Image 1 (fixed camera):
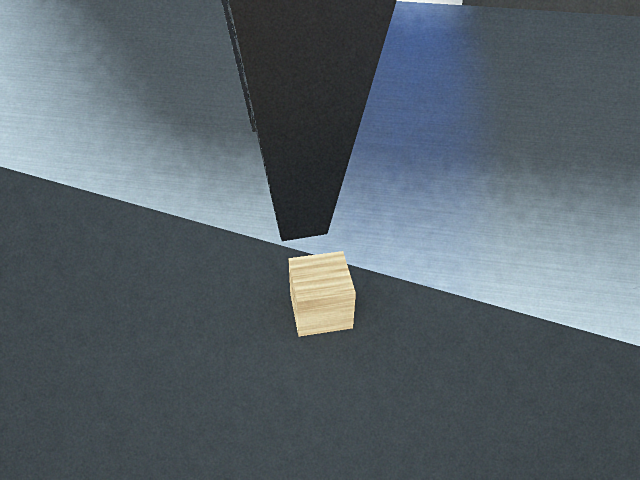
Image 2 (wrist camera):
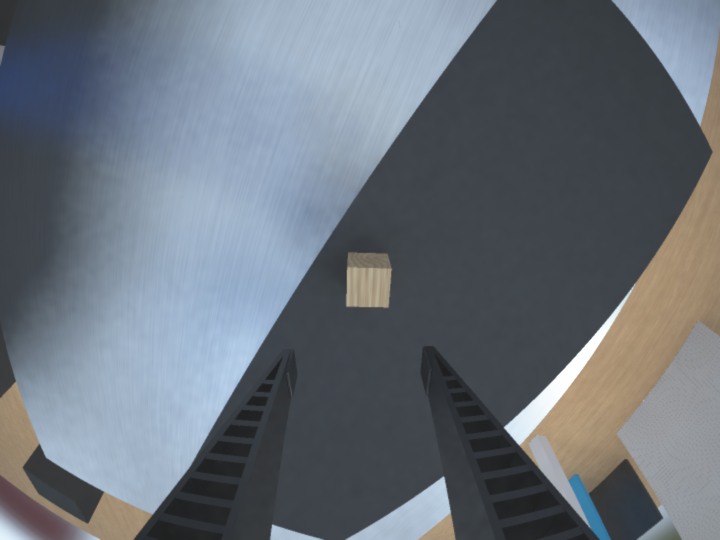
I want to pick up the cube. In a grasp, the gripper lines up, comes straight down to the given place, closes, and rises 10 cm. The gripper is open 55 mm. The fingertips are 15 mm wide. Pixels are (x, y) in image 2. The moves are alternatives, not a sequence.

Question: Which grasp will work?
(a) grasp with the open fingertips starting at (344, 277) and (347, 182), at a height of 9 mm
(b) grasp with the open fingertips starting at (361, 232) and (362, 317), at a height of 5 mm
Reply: (b)

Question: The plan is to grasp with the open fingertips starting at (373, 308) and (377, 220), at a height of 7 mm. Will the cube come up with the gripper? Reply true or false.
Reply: true

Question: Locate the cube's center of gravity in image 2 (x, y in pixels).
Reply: (367, 279)

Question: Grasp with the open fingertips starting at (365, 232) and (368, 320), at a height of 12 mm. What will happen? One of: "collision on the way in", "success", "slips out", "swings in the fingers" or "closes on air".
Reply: success

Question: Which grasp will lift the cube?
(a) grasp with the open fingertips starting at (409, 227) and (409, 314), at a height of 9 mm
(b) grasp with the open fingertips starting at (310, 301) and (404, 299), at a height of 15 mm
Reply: (b)

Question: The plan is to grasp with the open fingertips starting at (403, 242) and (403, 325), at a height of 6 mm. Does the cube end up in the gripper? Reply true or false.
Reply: false

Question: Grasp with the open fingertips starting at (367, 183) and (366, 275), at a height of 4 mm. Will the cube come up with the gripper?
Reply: No.
